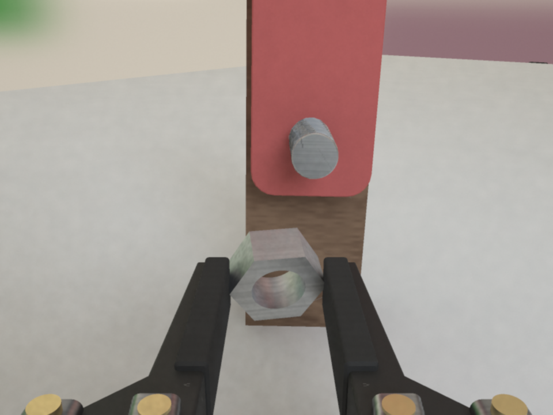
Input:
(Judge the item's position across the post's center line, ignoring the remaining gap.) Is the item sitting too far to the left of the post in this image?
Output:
Yes
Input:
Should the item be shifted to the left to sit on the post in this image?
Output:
No
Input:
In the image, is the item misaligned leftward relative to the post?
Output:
Yes
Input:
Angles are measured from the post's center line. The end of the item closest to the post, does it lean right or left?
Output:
It leans left.
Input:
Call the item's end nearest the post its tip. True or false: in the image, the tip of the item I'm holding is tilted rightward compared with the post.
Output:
False
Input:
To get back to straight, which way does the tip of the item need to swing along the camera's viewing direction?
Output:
Away from the camera
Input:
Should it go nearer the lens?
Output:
Yes
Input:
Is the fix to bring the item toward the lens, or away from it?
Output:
Toward the lens, 21.9 mm.
